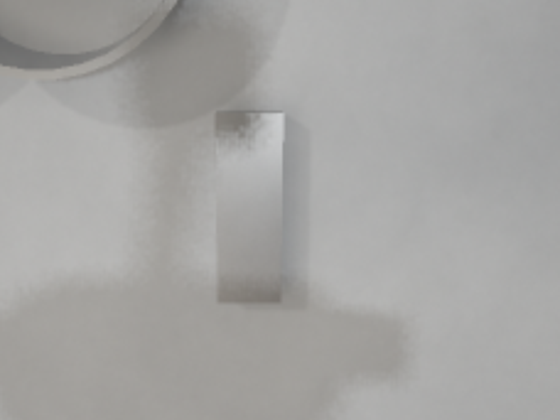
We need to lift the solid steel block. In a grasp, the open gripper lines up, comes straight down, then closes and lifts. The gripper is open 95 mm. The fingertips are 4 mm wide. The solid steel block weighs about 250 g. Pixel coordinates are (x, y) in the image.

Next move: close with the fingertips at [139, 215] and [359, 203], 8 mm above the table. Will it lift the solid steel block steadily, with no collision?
Yes.
